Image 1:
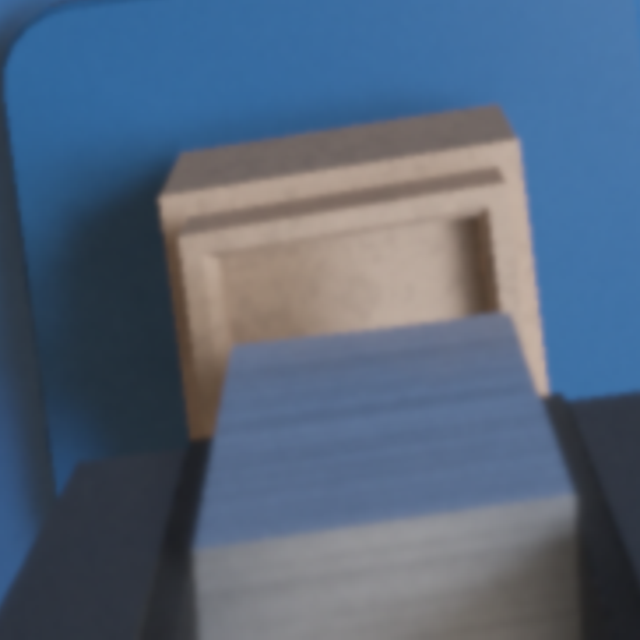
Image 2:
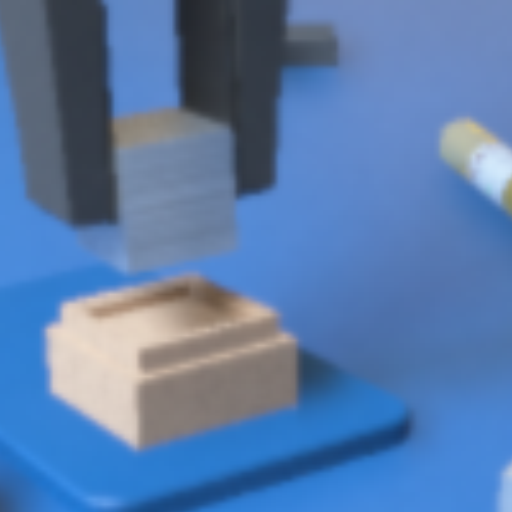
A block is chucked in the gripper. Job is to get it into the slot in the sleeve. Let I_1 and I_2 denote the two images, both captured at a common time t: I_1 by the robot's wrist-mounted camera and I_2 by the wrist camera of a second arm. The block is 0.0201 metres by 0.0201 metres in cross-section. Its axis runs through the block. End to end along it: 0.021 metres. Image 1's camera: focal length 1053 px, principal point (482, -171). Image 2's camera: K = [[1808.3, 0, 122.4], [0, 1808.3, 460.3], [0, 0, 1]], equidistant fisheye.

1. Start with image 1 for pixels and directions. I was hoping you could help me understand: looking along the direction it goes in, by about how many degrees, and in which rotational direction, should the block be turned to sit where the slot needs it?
3.6° counterclockwise

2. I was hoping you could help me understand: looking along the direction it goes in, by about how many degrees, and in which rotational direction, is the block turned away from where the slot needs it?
3.6° clockwise

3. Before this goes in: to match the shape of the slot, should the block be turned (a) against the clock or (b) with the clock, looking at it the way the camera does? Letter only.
a

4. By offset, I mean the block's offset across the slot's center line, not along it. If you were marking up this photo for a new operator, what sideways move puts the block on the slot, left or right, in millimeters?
Left, 1 mm

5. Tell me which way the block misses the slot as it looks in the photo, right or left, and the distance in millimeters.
Right, 1 millimeter

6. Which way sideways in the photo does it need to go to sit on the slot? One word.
left

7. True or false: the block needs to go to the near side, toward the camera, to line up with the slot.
True
